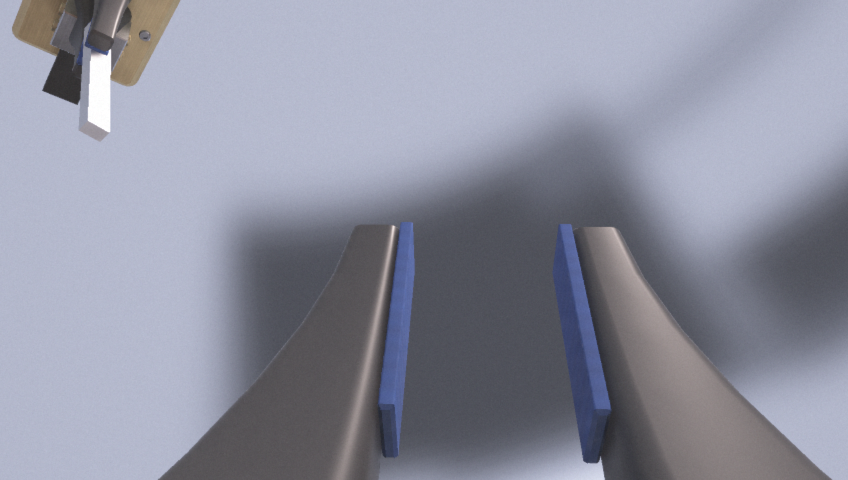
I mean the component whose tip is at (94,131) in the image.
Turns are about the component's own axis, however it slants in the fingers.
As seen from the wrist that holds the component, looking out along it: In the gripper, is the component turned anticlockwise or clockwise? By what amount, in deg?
Anticlockwise, 14 degrees
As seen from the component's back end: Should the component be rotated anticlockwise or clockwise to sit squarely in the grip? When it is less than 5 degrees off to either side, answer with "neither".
Clockwise
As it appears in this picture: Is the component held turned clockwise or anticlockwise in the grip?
Clockwise
